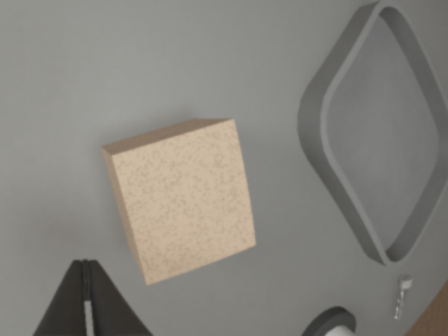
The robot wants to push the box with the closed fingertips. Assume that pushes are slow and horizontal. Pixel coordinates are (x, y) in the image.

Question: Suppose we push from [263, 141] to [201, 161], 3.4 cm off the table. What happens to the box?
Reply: It slides, and turns counterclockwise by about 15° (seen from above).
